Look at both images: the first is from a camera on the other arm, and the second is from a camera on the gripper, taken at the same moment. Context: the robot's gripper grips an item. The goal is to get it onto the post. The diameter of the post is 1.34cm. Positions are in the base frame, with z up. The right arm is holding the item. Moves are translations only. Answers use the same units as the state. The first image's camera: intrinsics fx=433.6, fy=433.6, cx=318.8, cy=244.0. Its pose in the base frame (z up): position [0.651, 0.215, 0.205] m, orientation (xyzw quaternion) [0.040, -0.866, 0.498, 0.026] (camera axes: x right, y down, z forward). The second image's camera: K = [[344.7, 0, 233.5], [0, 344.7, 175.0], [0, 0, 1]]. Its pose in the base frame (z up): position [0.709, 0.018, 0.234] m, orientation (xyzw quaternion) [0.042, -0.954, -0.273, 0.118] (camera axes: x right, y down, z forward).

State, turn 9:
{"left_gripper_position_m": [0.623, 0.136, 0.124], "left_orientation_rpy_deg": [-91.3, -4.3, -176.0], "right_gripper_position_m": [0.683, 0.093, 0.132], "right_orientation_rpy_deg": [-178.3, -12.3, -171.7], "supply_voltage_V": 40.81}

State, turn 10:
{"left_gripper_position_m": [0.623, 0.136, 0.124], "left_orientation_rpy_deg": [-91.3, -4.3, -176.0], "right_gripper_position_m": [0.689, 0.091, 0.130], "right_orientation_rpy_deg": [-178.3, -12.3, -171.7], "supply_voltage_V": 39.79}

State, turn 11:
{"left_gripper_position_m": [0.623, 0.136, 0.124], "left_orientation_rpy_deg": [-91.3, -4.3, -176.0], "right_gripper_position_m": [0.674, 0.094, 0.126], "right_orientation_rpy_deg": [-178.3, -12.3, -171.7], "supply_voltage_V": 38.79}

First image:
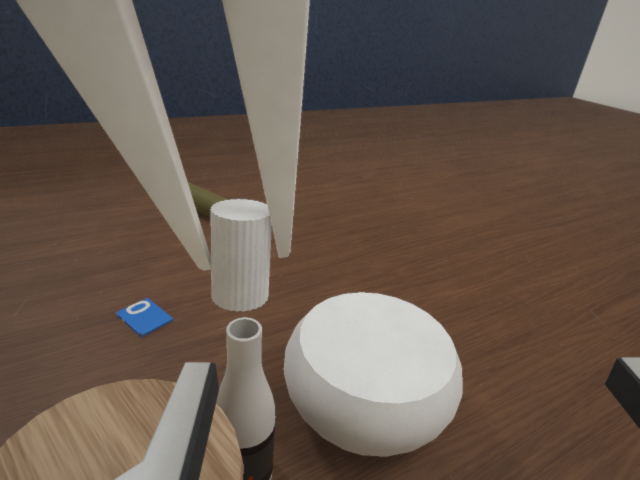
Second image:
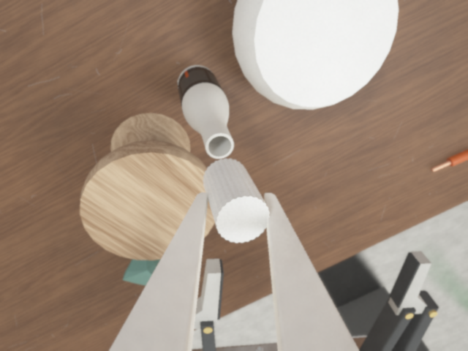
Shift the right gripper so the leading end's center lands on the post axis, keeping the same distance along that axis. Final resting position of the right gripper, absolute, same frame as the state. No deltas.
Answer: [0.674, 0.089, 0.126]
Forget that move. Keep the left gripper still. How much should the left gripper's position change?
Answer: [0.000, 0.000, 0.000]
